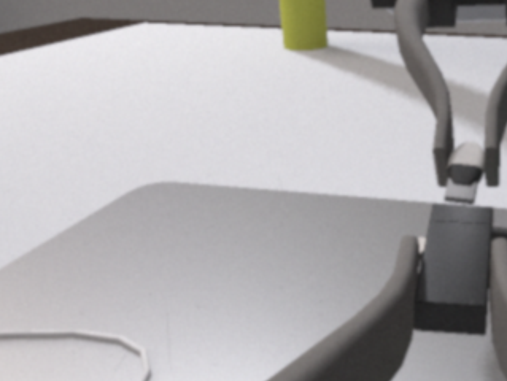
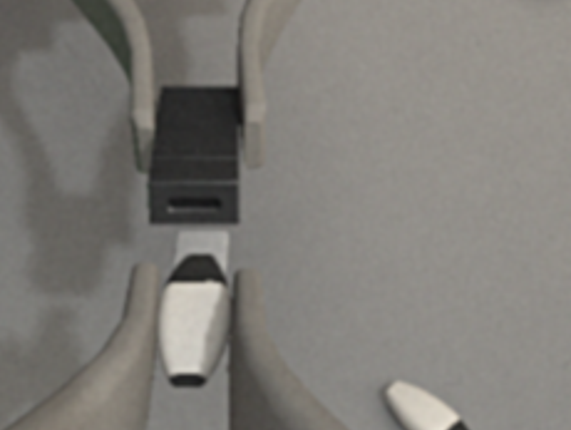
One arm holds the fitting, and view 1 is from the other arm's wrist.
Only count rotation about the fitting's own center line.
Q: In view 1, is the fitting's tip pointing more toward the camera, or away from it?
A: toward
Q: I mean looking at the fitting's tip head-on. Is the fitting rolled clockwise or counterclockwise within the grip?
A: clockwise
